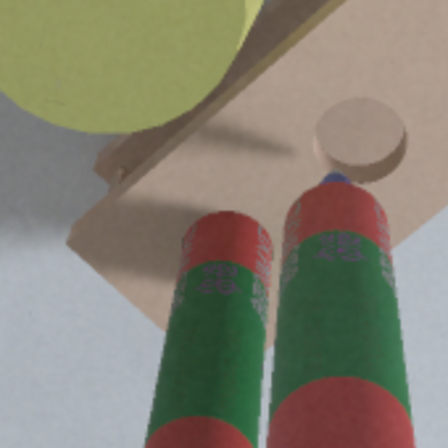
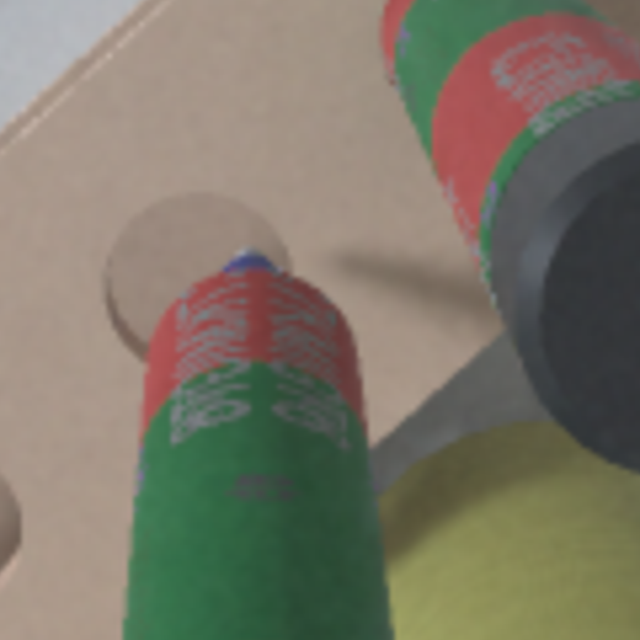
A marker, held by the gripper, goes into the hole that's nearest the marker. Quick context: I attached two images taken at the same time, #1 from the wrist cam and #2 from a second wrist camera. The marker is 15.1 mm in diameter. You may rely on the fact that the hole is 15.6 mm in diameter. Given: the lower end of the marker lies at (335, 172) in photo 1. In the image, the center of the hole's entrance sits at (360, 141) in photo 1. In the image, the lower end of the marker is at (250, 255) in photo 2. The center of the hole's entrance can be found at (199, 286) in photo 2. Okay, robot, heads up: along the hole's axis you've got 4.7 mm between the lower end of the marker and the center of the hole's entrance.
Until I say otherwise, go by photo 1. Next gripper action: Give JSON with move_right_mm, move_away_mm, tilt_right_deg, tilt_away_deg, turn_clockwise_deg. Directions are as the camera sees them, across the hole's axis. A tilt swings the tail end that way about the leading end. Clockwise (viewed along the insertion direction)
{"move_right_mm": 4.3, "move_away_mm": -3.3, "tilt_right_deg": 0, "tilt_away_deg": 7, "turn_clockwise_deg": 0}
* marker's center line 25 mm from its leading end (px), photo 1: (336, 227)
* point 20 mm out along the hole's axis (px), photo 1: (363, 196)
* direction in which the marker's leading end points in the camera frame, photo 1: [-0.01, -0.25, 0.97]
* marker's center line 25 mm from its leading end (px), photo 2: (252, 362)
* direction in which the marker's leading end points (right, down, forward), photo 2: [-0.01, -0.25, 0.97]
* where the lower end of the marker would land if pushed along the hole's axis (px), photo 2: (250, 244)
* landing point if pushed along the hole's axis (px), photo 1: (334, 160)
